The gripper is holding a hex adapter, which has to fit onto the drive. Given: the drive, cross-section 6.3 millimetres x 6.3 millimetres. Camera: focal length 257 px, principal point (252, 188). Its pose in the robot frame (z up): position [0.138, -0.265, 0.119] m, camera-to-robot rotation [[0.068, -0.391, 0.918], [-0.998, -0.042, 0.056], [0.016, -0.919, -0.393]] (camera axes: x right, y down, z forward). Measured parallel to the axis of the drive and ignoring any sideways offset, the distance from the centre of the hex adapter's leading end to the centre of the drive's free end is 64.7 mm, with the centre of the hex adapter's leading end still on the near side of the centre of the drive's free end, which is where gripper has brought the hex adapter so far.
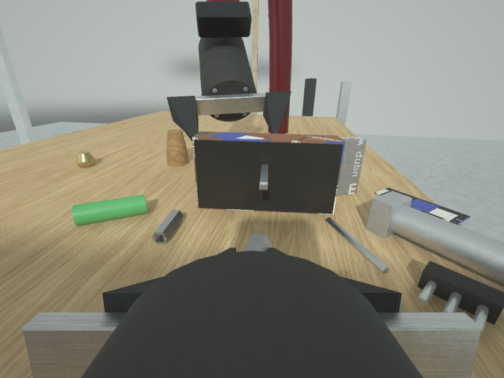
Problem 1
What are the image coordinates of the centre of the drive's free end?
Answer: (263, 186)
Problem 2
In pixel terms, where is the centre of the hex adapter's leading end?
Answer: (259, 242)
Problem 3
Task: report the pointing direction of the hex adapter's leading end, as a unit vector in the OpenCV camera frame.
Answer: [0.24, -0.33, 0.91]
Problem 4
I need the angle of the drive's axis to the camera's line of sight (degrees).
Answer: 22.6
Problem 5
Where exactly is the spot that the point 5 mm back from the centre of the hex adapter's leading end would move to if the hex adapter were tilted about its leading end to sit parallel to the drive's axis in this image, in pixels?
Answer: (259, 248)
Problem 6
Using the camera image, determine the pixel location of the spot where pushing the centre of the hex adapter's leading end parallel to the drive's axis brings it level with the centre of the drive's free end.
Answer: (263, 191)
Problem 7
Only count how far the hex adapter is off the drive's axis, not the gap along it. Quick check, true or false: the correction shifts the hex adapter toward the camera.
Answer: True
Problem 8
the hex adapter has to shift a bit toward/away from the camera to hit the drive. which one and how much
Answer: toward, 4.0 mm
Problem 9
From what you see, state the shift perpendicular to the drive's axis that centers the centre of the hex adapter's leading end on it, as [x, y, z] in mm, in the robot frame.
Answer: [0.0, -0.2, 4.0]
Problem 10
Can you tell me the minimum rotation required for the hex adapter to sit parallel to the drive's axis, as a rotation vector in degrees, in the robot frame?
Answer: [0, -3, 10]
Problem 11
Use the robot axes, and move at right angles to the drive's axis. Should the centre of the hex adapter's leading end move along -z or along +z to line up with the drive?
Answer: +z
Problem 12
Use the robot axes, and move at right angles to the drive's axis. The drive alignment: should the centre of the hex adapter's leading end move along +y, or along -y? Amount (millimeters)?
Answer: 0.2 mm -y
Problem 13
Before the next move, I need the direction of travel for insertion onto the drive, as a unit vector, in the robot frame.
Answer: [1.00, 0.00, 0.00]
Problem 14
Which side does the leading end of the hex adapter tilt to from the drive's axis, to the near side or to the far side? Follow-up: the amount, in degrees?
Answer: Unclear from this view: probably between 24.0° to the near side and 7.0° to the far side. A closer look or another angle would help.
